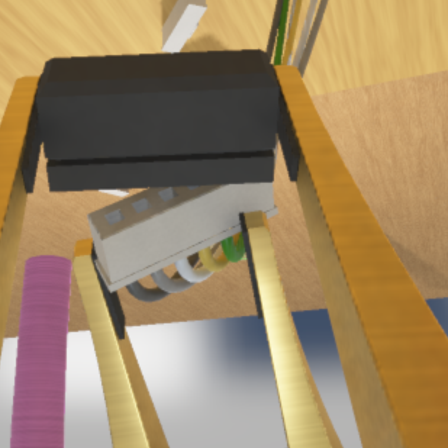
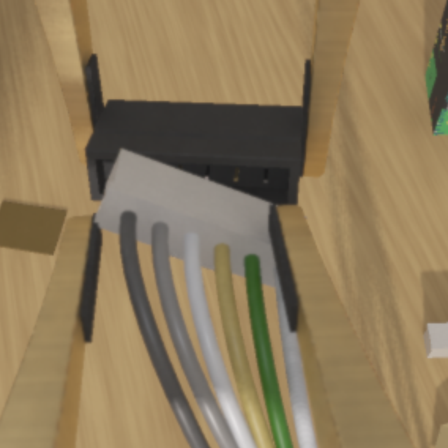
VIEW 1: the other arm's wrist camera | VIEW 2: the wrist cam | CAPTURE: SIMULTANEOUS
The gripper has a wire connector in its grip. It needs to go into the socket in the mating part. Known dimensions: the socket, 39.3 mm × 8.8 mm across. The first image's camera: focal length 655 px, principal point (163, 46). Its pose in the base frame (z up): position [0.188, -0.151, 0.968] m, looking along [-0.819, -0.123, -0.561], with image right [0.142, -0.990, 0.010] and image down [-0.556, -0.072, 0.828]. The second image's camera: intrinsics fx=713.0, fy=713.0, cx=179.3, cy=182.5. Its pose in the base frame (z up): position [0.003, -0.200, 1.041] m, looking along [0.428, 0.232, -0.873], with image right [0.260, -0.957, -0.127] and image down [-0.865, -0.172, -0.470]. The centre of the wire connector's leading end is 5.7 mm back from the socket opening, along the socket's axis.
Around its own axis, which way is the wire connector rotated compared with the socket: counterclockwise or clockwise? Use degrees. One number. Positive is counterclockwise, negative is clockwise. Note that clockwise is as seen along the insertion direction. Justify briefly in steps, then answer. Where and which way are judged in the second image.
Across its leading end, its midline runs from (114, 165) to (296, 230)
Matched to the socket, that would run from (108, 199) to (307, 198)
So it's rolled about 24° clockwise
So: -24
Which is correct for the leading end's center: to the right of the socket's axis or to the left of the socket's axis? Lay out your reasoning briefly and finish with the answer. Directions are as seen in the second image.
Leading end at (207, 198), socket at (191, 181)
Gap along the axis ≈ 5.7 mm
Pushed straight in, it lands at (210, 182)
Its miss has a component of 19.1 px right
Scale that way ≈ 4.91 px/mm
Offset = 19.1 / 4.91 = 3.9 mm
So: right
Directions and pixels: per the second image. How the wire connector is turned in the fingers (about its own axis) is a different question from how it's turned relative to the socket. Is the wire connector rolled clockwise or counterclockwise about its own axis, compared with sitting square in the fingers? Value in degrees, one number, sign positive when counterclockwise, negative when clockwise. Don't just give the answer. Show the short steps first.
Across its leading end, its midline runs from (114, 165) to (296, 230)
Square in the fingers, that would run from (109, 199) to (307, 197)
So it's rolled about 25° clockwise
So: -25
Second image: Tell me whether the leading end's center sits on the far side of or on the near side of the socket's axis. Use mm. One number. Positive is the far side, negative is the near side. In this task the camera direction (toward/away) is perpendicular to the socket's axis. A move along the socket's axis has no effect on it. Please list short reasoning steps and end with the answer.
The second image: leading end at (207, 198), socket at (191, 181)
The first image: leading end at (180, 188), socket at (161, 167)
Let g be the gap along the axis, d the offset away from the second image's camera, and s the offset to the right in the second image
s ≈ 3.9 mm
In the second image it looks 2.6 mm out along the axis: 0.57 g + 0.82 d - 0.02 s = 2.6
In the first image it looks 4.4 mm out along the axis: 0.78 g - 0.61 d - 0.11 s = 4.4
Solving: g = 5.7 mm, d = -0.7 mm
So: -0.7
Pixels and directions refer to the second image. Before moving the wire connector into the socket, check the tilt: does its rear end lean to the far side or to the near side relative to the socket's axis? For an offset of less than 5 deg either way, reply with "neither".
neither
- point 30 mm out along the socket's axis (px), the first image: (165, 273)
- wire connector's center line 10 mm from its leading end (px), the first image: (186, 224)
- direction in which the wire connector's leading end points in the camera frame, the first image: [-0.13, -0.87, -0.47]
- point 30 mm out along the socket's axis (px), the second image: (168, 280)
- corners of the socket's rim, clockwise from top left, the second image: (95, 158), (289, 168), (287, 204), (99, 194)
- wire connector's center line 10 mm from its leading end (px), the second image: (206, 230)
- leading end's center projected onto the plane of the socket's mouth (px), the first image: (180, 166)
